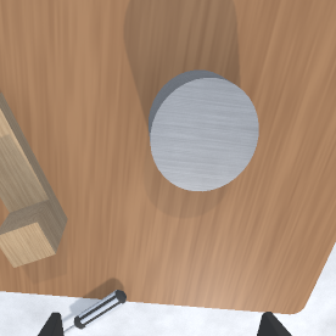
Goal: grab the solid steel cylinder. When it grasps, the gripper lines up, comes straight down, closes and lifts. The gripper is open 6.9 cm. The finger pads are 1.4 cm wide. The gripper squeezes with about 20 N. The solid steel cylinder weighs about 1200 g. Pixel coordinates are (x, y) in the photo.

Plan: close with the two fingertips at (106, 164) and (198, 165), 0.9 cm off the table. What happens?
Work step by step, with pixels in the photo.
Way in: a finger hits the solid steel cylinder at (209, 174).
Answer: A finger hits the solid steel cylinder on the way in.
